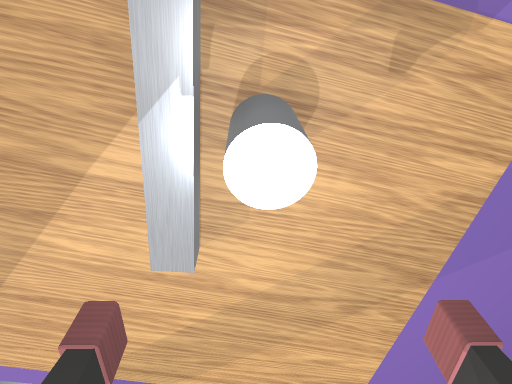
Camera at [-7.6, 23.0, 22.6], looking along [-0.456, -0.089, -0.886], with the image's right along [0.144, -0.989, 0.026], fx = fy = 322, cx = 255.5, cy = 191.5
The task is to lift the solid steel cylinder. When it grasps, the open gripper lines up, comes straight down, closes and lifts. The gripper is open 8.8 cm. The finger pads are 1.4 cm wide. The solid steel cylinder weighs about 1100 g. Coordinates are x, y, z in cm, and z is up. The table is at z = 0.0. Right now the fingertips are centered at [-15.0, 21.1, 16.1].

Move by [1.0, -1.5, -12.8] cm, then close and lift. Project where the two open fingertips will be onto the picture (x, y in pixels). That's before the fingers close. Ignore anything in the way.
[216, 144] and [356, 146]

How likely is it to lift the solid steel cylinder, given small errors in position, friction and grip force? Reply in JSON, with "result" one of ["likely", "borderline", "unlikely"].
{"result": "likely"}

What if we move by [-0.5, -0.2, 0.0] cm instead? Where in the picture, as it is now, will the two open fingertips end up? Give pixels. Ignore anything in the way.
[131, 335] and [428, 333]

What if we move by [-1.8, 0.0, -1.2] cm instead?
[138, 328] and [391, 326]

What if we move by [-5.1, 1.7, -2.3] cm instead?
[105, 360] and [316, 358]

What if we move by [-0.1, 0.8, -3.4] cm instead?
[134, 248] and [365, 248]

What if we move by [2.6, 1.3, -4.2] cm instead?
[123, 171] and [365, 173]

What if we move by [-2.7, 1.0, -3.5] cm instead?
[131, 297] and [341, 296]

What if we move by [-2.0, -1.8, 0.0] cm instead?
[184, 371] and [456, 368]
